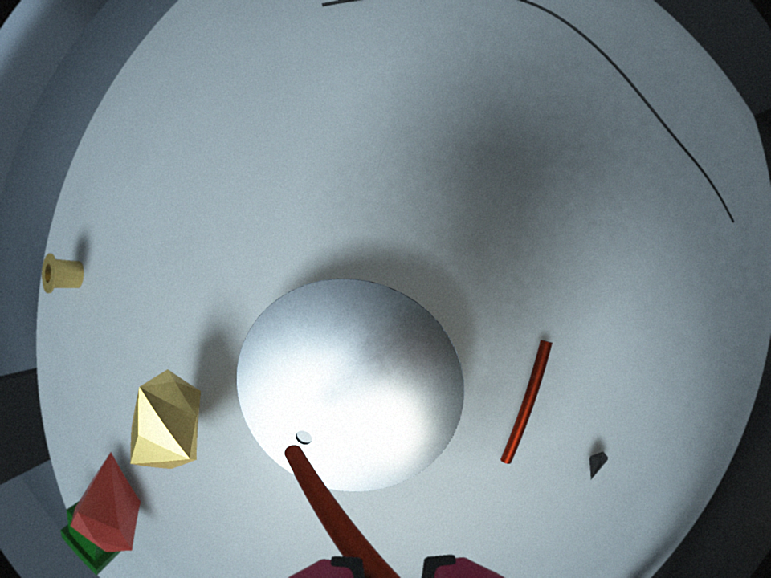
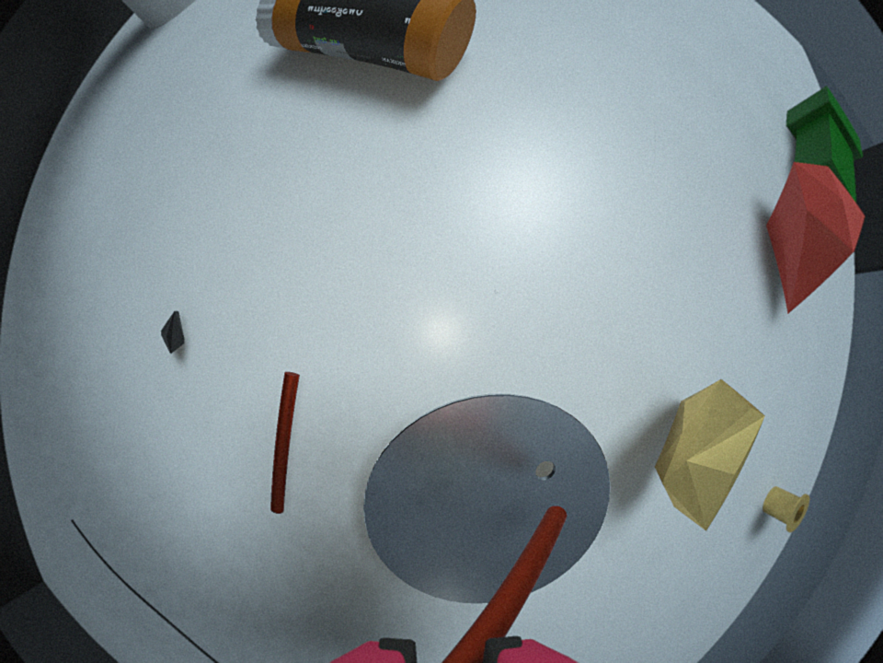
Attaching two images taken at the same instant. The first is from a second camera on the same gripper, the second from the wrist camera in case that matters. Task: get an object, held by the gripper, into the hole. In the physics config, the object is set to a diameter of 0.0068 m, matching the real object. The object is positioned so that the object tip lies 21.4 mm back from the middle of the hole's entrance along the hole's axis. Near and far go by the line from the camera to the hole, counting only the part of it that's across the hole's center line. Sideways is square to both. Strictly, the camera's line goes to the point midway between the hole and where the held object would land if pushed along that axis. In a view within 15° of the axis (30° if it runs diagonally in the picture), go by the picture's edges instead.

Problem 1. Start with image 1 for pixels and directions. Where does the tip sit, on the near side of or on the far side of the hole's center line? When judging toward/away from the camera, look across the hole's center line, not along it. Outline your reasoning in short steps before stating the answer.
Image 1: tip at (293, 452), hole at (303, 437)
Image 2: tip at (556, 515), hole at (545, 470)
Let g be the gap along the axis, d the offset away from image 1's camera, and s the offset to the right in image 1
s ≈ -0.7 mm
In image 1 it looks 6.6 mm out along the axis: 0.55 g + 0.83 d = 6.6
In image 2 it looks 13.5 mm out along the axis: 0.5 g - 0.35 d - 0.79 s = 13.5
Solving: g = 21.5 mm, d = -6.3 mm
So: Near side
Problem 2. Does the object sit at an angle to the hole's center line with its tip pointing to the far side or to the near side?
Far side
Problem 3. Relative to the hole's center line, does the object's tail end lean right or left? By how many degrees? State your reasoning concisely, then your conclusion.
Tip at (293, 452)
50 mm back along its center line: (360, 554)
If it were straight, that would be at (232, 560)
The difference has a component of 109.5 px right
At about 4.82 px/mm, that's 109.5 / 4.82 = 22.7 mm
Its tail end leans asin(22.7 / 50) = 27° that way, so its tip points left
So: Right, 27°
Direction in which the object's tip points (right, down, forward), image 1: [-0.53, 0.01, 0.85]
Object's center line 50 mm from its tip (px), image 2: (485, 635)
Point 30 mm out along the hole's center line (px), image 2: (576, 511)
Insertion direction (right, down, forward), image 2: [0.00, 0.00, 1.00]
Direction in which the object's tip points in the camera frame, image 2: [0.53, -0.01, 0.85]
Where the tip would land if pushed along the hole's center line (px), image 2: (537, 485)
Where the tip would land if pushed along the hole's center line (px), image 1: (308, 426)
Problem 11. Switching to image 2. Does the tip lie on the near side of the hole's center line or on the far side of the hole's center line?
Far side
